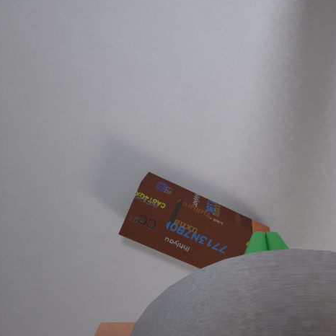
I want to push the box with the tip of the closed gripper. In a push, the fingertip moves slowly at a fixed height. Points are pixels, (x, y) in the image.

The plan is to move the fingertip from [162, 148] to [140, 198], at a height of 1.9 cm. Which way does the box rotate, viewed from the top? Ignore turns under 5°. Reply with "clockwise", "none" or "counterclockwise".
counterclockwise
